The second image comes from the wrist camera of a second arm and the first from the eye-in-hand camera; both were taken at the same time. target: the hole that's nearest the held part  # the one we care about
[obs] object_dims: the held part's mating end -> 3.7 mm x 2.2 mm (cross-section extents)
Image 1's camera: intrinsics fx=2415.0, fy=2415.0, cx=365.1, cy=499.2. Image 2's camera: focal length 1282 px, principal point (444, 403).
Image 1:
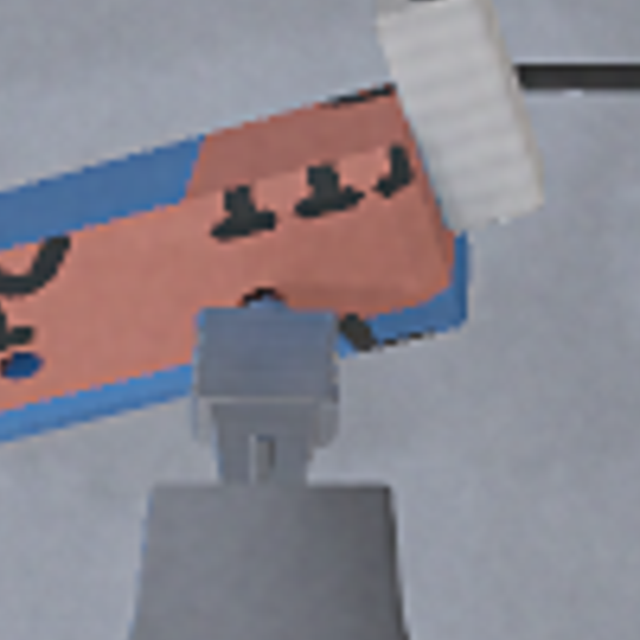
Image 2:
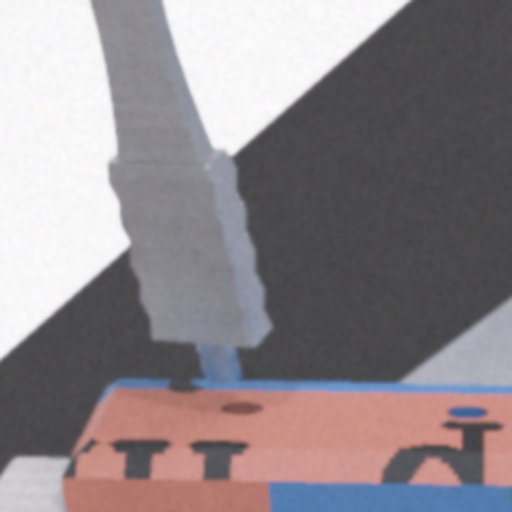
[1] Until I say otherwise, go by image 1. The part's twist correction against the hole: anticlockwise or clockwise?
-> The twist correction is anticlockwise.
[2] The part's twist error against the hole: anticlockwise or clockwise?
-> The twist error is clockwise.
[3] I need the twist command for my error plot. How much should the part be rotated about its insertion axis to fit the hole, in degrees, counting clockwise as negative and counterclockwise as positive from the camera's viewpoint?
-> 19°
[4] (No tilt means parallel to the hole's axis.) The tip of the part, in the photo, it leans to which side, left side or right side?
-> left
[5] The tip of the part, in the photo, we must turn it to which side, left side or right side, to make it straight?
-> right
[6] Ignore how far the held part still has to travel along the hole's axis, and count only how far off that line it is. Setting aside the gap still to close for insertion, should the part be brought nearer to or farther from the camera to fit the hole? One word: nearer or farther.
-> farther
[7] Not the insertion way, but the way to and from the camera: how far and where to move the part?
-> 2 mm farther from the camera
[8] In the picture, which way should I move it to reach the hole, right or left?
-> left
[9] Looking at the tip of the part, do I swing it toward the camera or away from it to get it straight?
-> Toward
